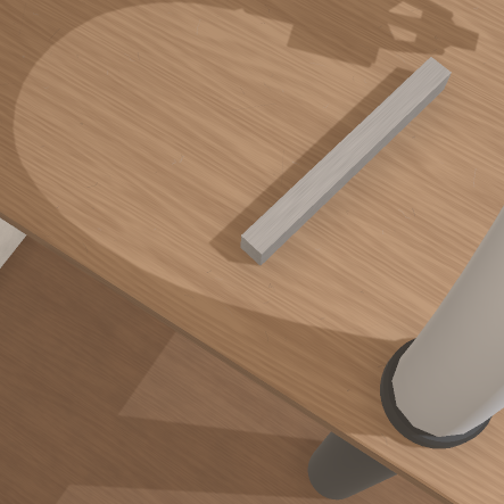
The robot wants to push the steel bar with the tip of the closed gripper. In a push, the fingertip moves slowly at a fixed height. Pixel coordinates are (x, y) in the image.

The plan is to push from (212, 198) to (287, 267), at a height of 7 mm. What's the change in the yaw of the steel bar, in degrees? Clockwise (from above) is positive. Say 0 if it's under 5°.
-19
